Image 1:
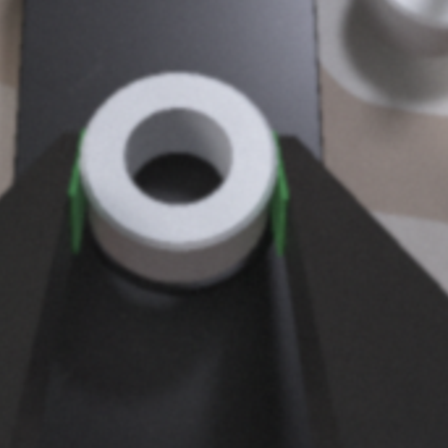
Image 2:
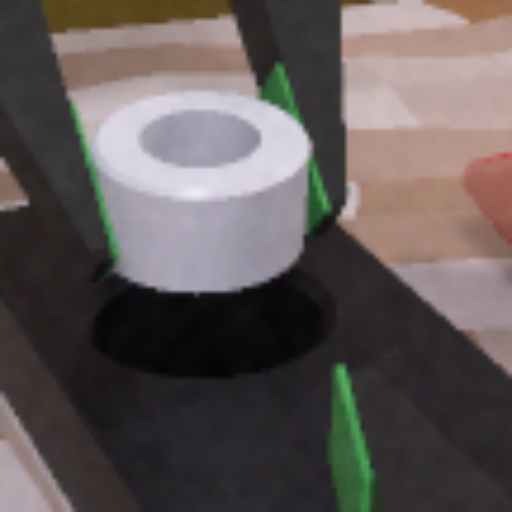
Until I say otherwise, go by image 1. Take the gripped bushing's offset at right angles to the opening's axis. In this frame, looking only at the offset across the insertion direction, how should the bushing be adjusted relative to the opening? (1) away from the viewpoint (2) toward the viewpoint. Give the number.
1

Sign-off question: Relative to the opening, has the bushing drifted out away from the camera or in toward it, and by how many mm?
In toward the camera, 4 mm

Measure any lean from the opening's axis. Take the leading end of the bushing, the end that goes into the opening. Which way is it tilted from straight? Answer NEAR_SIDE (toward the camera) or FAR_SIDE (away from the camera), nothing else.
NEAR_SIDE

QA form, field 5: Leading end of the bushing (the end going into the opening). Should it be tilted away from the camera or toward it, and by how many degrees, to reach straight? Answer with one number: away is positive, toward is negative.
5°

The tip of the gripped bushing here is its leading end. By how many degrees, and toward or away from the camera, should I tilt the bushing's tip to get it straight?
5 degrees, away from the camera.
